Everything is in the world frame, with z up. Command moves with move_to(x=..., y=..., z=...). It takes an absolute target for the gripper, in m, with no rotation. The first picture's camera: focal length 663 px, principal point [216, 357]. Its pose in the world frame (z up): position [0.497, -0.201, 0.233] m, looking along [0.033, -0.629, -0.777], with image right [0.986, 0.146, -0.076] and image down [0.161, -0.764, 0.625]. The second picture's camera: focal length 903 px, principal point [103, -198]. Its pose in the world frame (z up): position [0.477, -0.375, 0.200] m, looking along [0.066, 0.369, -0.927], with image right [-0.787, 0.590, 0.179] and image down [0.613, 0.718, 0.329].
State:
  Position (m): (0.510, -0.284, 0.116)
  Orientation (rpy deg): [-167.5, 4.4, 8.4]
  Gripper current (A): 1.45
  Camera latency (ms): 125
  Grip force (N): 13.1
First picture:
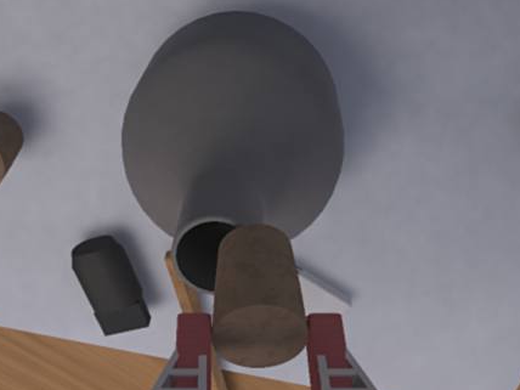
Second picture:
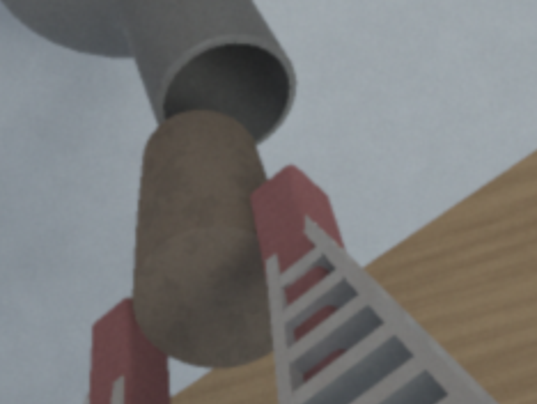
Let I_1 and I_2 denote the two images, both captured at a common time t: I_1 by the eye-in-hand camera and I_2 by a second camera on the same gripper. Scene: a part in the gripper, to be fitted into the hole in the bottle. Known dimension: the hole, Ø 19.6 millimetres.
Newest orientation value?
[-167.5, 4.4, 8.4]
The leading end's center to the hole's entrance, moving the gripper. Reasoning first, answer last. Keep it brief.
Now at (0.510, -0.284, 0.116)
Move by (-0.009, -0.004, -0.002)
x: 0.510 - 0.009 = 0.501
y: -0.284 - 0.004 = -0.288
z: 0.116 - 0.002 = 0.114
Final answer: move_to(x=0.501, y=-0.288, z=0.114)
